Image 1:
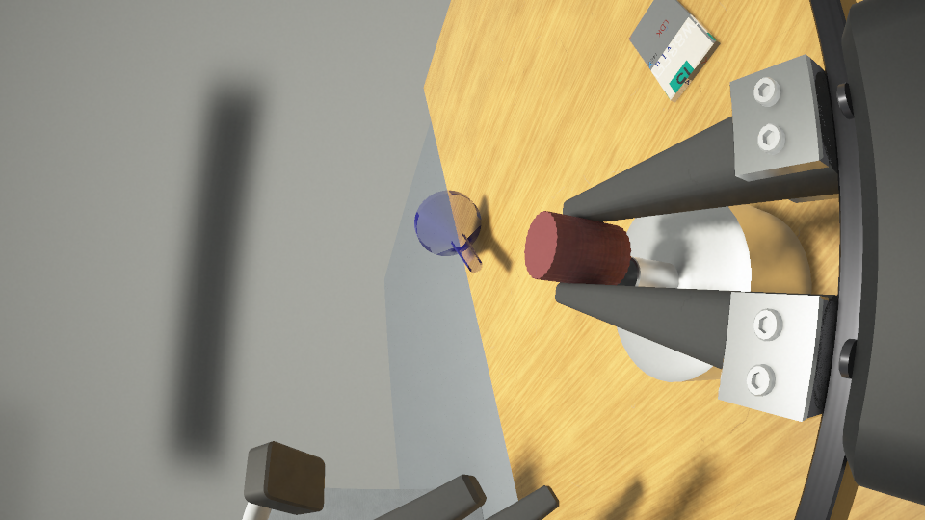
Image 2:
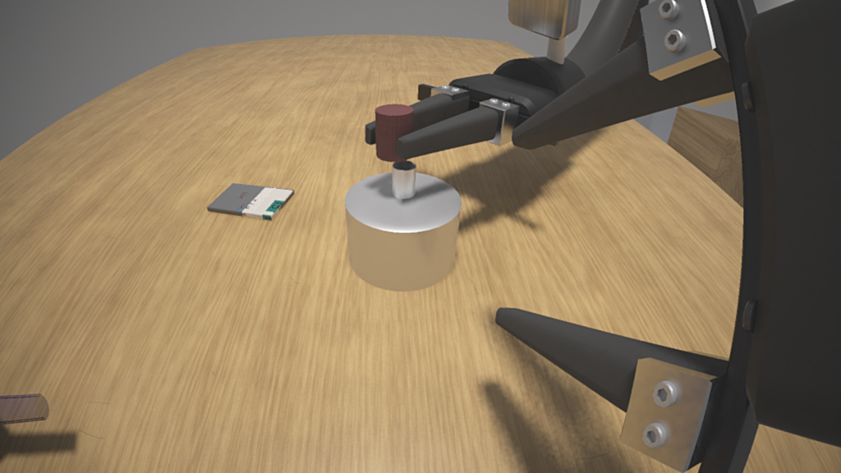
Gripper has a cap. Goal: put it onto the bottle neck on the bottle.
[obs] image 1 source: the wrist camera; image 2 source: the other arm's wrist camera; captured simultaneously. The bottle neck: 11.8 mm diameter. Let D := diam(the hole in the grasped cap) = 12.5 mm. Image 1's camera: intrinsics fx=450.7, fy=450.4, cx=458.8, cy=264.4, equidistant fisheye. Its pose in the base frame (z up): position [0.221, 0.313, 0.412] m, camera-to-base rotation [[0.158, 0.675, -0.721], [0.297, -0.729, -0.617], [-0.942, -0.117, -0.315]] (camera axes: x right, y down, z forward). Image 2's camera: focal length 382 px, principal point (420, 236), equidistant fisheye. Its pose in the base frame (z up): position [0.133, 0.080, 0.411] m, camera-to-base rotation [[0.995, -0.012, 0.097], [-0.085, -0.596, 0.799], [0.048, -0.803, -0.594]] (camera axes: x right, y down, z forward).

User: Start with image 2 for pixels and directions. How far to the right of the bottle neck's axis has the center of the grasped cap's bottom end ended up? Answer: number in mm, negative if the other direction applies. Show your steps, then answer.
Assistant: Leading end at (394, 154), bottle neck at (404, 165)
Gap along the axis ≈ 4.7 mm
Pushed straight on, it lands at (394, 162)
Its miss has a component of 10.1 px left
Scale that way ≈ 2.03 px/mm
Offset = 10.1 / 2.03 = 5.0 mm
Answer: -5.0
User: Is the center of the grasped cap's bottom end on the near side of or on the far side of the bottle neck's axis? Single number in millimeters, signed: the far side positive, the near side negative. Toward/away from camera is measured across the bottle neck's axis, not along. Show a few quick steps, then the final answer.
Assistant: Image 2: leading end at (394, 154), bottle neck at (404, 165)
Image 1: leading end at (611, 256), bottle neck at (626, 276)
Let g be the gap along the axis, d the offset away from image 2's camera, and s the offset to the right in image 2
s ≈ -5.0 mm
In image 2 it looks 5.1 mm out along the axis: 0.9 g + 0.44 d + 0.01 s = 5.1
In image 1 it looks 5.0 mm out along the axis: 0.77 g - 0.42 d - 0.48 s = 5.0
Solving: g = 4.6 mm, d = 2.3 mm
Answer: +2.3
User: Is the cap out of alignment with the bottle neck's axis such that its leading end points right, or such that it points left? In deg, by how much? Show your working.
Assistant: Leading end at (394, 154)
20 mm back along its center line: (394, 116)
If it were straight, that would be at (395, 115)
The difference has a component of 0.7 px left
At about 2.14 px/mm, that's 0.7 / 2.14 = 0.3 mm
Its rear end leans asin(0.3 / 20) = 1° that way, so its leading end points right
Answer: Right, 1 deg
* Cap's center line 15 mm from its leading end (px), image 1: (566, 249)
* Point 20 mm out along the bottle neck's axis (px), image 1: (568, 268)
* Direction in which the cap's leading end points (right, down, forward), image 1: [0.95, 0.12, 0.30]
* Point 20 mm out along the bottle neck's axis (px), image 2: (405, 127)
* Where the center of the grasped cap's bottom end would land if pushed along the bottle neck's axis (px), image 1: (623, 258)
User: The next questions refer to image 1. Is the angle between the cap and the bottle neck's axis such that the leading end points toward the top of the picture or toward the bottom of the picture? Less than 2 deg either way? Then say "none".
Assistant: none
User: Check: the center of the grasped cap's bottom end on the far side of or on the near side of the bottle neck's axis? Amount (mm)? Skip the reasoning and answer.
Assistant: Far side, 2.4 mm
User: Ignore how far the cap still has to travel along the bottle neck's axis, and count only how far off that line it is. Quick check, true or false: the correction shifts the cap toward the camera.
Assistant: True
